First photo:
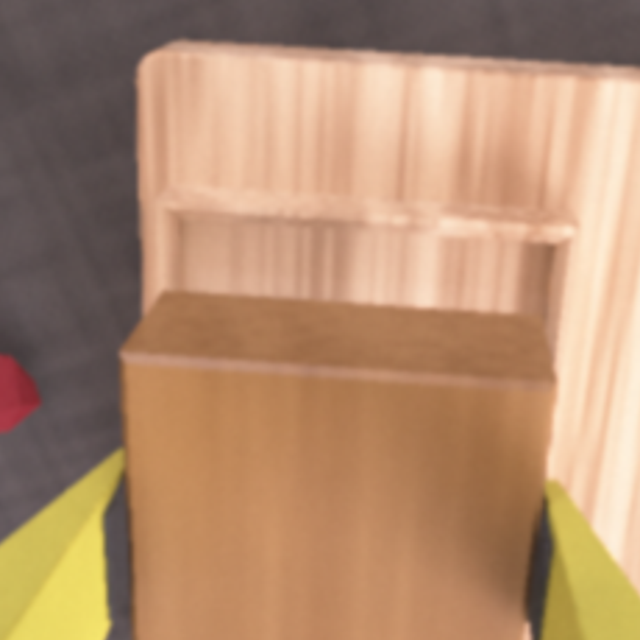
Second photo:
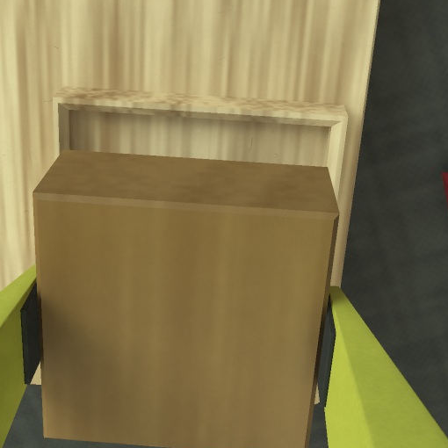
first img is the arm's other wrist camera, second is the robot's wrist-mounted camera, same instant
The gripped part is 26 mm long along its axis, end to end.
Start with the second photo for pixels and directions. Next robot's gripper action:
It's lined up and straight, so slide it straight in.
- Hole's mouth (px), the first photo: [356, 409]
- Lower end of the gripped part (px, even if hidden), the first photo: [344, 468]
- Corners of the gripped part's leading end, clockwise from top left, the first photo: [171, 294], [533, 318], [497, 622], [178, 598]
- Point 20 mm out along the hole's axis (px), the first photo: [348, 462]
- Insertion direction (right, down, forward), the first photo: [0.06, -0.42, 0.91]
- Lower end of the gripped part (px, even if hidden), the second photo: [189, 274]
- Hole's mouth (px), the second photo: [192, 241]
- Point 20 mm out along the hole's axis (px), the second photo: [186, 278]
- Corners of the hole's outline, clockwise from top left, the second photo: [66, 111], [332, 129], [304, 355], [72, 338]
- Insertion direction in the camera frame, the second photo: [0.06, -0.42, 0.91]
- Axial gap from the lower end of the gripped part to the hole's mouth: 19.7 mm
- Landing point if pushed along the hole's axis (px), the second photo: [195, 237]
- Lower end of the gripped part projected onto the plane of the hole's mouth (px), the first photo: [352, 414]
